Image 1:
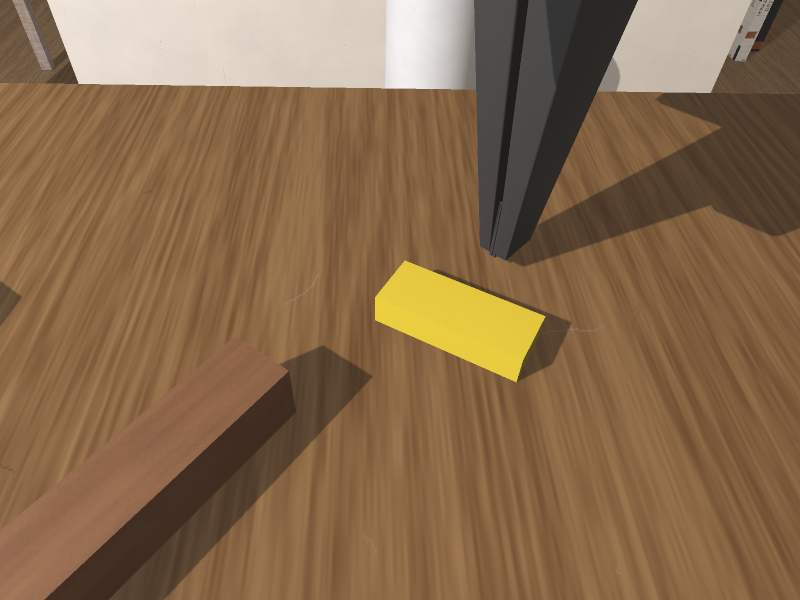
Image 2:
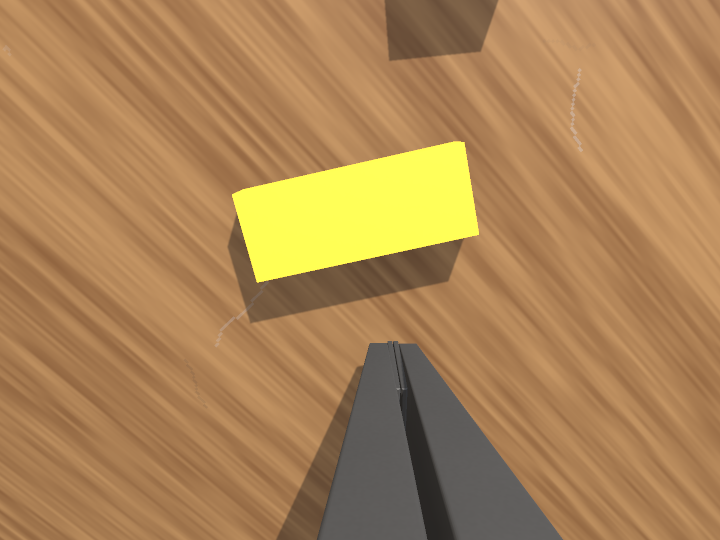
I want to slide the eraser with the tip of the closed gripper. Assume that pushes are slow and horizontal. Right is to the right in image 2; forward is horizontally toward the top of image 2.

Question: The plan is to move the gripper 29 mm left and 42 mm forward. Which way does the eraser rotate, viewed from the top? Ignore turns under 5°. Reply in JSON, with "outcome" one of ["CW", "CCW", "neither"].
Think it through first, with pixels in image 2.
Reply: The push goes from (391, 370) to (279, 216).
In image 2, it goes mostly up.
The center of mass is at (356, 211).
The push's line passes left of the center of mass.
Pushing up, left of the center of mass, turns it clockwise.
Answer: {"outcome": "CW"}
